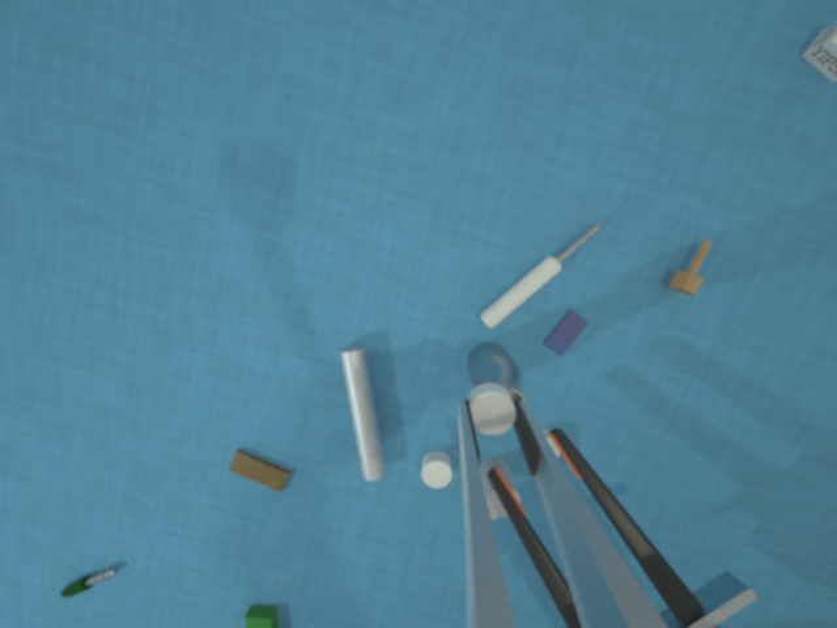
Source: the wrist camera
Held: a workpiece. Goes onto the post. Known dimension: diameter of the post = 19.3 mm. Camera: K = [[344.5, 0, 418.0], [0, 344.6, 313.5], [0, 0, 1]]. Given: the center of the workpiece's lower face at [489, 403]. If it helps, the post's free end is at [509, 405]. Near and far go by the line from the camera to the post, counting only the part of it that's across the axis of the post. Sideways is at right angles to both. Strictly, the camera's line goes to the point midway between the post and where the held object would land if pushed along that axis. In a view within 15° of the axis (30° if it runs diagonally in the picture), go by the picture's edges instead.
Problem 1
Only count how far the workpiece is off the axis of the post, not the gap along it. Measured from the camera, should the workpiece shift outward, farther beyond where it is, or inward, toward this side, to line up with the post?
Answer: Outward

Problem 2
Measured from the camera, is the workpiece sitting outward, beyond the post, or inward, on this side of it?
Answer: Inward

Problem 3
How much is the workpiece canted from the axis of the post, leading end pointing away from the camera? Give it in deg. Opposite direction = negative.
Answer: 3

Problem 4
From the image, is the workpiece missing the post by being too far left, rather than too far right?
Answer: Yes

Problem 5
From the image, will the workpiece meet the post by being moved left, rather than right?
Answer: No
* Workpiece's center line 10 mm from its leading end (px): [491, 410]
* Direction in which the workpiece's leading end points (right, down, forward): [0.10, -0.14, 0.98]
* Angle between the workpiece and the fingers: 17°
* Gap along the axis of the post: 2.3 mm
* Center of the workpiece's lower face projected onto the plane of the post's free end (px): [489, 401]
